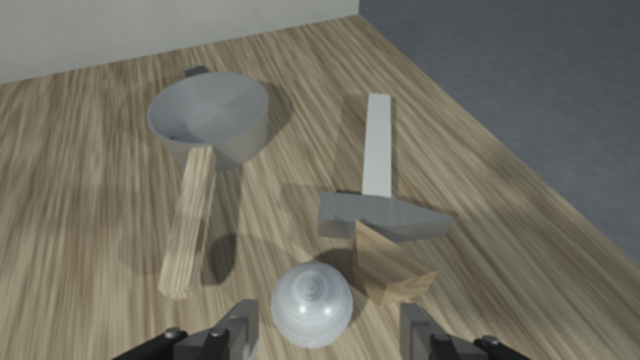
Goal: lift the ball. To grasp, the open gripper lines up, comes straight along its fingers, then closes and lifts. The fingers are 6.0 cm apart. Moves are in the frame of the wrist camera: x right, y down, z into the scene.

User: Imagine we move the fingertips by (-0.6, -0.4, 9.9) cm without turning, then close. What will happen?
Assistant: It slips out of the fingers as they lift.

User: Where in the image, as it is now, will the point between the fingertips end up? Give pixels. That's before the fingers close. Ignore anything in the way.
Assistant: (317, 259)

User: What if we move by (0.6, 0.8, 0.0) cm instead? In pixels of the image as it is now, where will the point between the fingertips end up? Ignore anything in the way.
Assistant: (343, 344)

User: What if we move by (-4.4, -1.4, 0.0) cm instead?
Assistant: (225, 292)

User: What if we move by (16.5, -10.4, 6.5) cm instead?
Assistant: (590, 113)

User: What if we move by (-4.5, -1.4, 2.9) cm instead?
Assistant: (240, 273)

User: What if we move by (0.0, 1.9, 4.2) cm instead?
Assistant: (326, 326)

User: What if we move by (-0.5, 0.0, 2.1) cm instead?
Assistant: (318, 306)

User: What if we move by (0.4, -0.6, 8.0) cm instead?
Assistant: (330, 263)

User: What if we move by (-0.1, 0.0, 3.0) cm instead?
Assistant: (326, 300)
